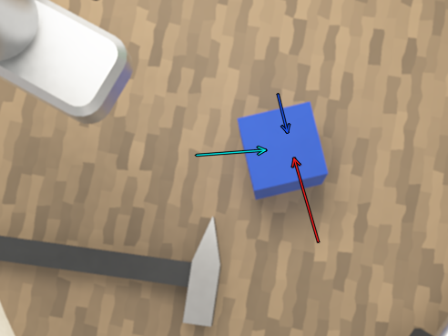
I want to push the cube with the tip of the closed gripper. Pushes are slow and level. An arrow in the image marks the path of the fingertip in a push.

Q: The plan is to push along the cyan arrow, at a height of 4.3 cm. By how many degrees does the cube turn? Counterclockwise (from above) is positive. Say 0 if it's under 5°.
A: 0
